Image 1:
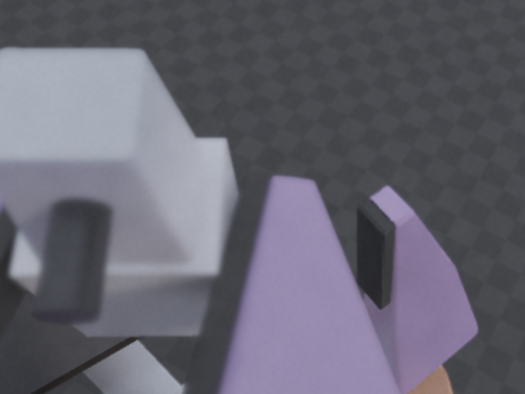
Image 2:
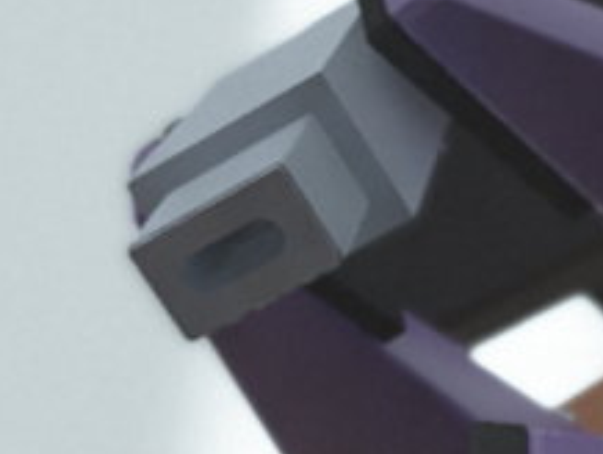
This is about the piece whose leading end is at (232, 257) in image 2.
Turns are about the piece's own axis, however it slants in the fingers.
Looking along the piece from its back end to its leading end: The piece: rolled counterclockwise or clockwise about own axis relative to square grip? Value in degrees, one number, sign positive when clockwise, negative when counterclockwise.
-6
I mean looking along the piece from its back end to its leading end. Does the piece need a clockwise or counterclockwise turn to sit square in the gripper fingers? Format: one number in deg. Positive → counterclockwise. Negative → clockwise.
-6
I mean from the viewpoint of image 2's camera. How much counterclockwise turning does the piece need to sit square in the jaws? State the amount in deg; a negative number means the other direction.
6
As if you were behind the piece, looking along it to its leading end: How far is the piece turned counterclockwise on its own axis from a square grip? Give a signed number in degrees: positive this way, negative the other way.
6
